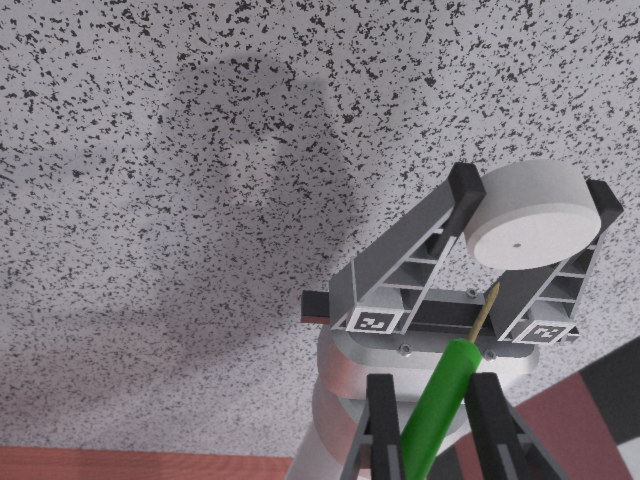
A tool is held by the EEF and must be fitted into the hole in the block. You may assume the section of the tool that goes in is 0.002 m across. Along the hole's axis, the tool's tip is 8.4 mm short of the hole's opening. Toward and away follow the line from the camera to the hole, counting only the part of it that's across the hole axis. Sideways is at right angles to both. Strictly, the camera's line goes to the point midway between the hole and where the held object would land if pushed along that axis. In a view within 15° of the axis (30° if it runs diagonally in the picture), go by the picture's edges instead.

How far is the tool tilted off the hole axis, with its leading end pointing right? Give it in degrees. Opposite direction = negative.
32

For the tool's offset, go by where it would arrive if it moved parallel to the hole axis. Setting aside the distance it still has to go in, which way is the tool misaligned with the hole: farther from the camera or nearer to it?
Farther

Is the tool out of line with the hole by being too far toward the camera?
No

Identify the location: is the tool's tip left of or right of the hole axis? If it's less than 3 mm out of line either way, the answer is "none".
left

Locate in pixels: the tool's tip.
[499, 282]

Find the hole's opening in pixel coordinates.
[516, 245]

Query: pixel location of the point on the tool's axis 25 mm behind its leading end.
[461, 357]

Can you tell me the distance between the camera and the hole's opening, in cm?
13.5 cm

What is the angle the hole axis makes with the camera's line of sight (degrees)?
63

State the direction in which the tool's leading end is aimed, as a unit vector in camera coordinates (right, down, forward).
[0.55, -0.74, 0.39]

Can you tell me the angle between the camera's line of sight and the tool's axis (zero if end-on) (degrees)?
61

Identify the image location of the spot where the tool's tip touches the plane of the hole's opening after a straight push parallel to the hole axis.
[493, 256]
